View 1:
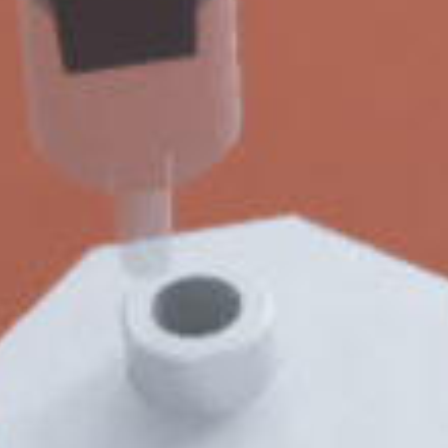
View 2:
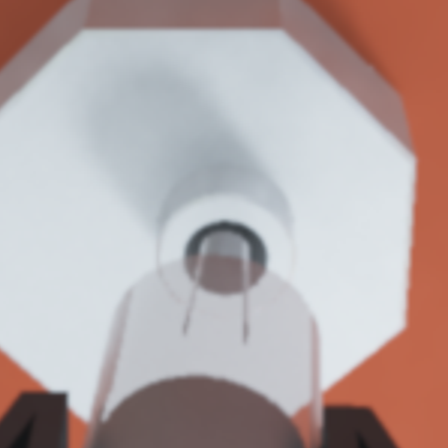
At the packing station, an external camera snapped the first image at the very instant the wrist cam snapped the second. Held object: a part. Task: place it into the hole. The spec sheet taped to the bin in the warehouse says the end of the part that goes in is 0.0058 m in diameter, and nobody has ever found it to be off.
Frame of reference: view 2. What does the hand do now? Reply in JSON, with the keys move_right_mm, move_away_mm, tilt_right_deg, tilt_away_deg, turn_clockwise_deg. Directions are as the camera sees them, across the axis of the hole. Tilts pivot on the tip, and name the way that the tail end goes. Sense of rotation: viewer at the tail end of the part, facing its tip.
{"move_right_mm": 0.1, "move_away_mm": 4.1, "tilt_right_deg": 3, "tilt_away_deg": -1, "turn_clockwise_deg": 0}
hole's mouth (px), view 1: (196, 306)
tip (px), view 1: (147, 262)
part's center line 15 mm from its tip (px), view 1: (137, 143)
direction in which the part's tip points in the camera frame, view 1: [0.01, 0.70, 0.72]
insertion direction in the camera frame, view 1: [0.03, 0.73, 0.68]
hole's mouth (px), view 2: (225, 258)
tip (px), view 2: (224, 252)
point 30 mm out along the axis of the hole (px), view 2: (224, 419)
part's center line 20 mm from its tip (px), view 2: (212, 361)
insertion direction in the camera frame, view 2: [0.11, -0.44, 0.89]
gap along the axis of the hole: 6.6 mm
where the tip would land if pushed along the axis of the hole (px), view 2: (225, 222)
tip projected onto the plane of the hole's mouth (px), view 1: (153, 314)
